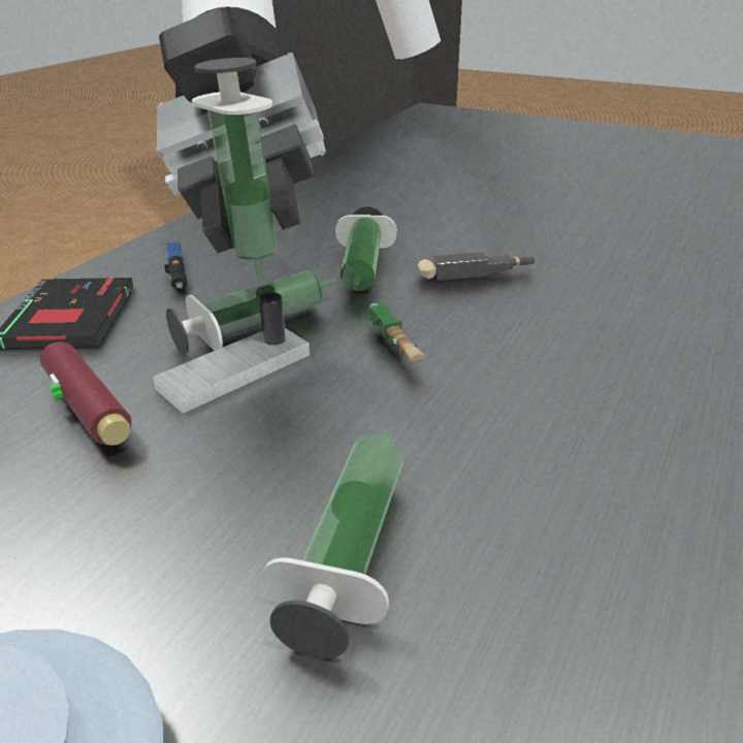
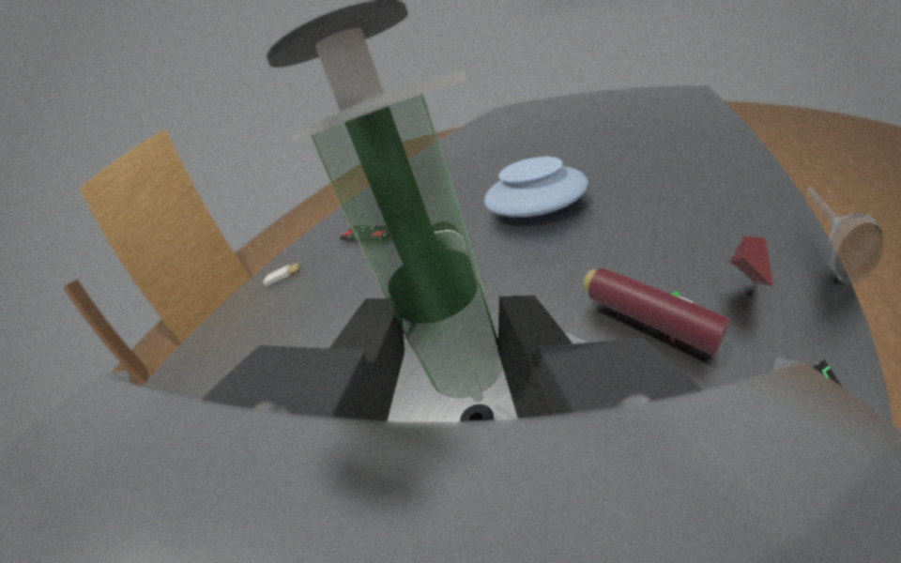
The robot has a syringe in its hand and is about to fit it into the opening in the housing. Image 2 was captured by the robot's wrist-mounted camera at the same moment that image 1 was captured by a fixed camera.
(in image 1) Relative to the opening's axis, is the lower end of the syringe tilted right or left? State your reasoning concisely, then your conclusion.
Lower end at [260, 279]
50 mm back along its center line: [244, 181]
If it were straight, that would be at [249, 181]
The difference has a component of 5.1 px left
At about 2.19 px/mm, that's 5.1 / 2.19 = 2.3 mm
Its rear end leans asin(2.3 / 50) = 3° that way, so its lower end points right
So: Right
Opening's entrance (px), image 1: [270, 297]
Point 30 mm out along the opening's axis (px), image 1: [264, 242]
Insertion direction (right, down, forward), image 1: [0.01, 0.83, 0.55]
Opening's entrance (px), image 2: [476, 418]
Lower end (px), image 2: [478, 397]
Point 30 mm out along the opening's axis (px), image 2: [445, 363]
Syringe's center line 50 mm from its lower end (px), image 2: [425, 265]
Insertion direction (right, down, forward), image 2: [0.33, 0.78, 0.54]
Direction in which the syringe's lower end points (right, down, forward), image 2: [0.28, 0.79, 0.55]
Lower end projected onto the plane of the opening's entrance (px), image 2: [486, 414]
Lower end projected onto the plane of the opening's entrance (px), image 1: [262, 298]
